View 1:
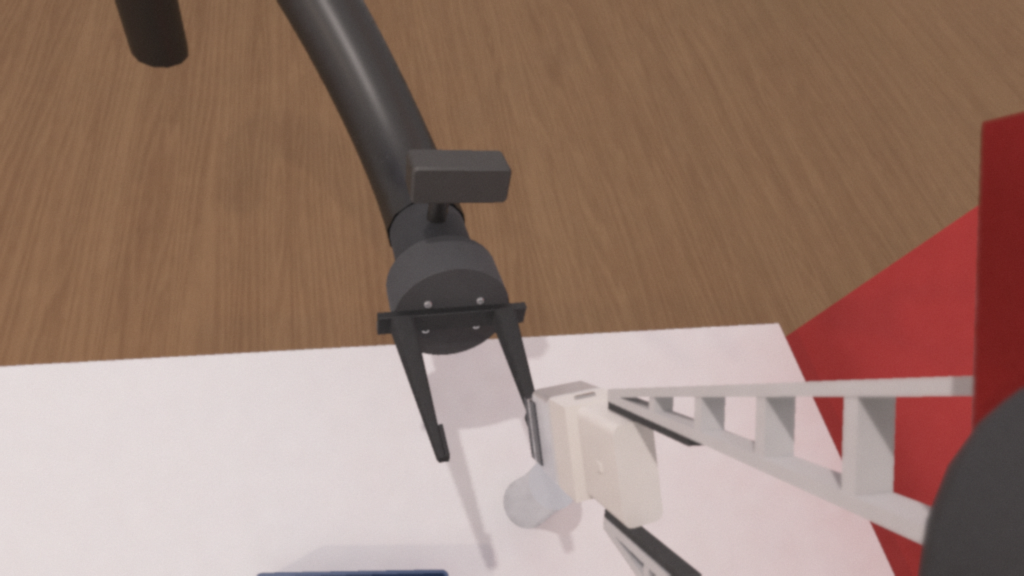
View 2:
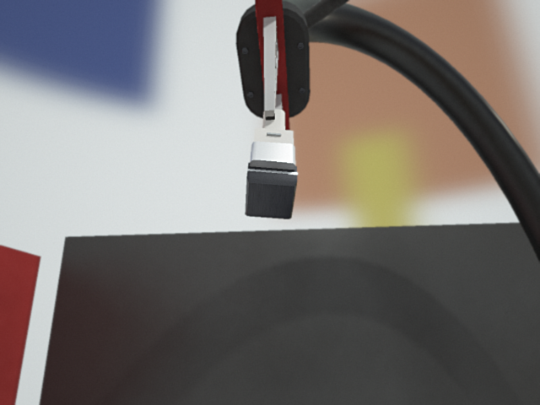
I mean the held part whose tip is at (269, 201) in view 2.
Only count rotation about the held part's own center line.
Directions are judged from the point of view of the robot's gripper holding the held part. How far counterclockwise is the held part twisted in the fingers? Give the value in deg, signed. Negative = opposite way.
10
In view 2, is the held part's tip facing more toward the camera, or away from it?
Toward
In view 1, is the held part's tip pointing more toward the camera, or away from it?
Away
